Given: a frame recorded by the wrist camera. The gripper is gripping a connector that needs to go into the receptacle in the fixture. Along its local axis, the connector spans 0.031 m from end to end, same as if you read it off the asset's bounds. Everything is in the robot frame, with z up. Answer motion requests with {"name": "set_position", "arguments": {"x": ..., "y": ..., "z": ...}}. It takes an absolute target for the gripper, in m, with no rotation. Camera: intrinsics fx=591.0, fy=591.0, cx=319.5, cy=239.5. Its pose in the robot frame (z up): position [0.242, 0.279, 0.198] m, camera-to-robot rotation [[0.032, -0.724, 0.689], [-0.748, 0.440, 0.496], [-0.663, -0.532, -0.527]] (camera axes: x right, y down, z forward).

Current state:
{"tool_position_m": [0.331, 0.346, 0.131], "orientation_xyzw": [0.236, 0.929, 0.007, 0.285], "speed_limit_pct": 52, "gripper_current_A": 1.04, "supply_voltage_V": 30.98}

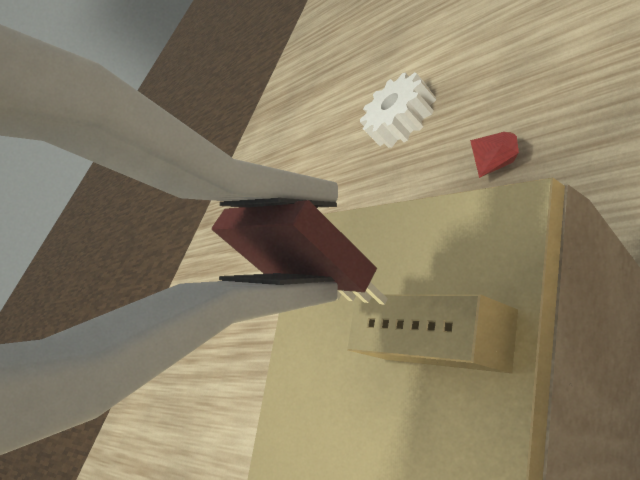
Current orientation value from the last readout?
[0.236, 0.929, 0.007, 0.285]

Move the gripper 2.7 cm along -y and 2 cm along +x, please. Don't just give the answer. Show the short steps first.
Now at [0.331, 0.346, 0.131]
Move by [0.020, -0.027, 0.000]
x: 0.331 + 0.020 = 0.351
y: 0.346 - 0.027 = 0.319
z: 0.131 + 0.000 = 0.131
Final answer: {"name": "set_position", "arguments": {"x": 0.351, "y": 0.319, "z": 0.131}}
